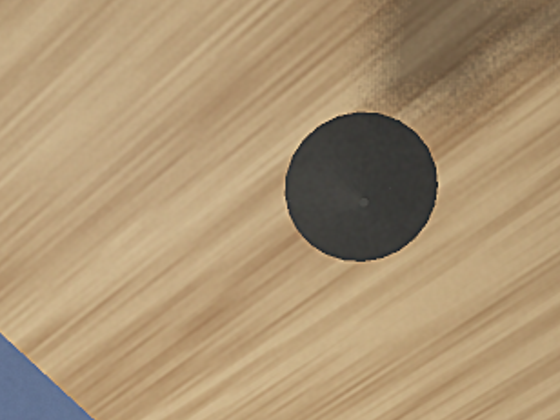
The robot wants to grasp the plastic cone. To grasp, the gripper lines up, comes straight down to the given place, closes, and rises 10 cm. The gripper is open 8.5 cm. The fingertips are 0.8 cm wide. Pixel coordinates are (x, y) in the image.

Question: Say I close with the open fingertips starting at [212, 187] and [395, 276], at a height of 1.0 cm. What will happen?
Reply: The fingers miss it, and close on air.
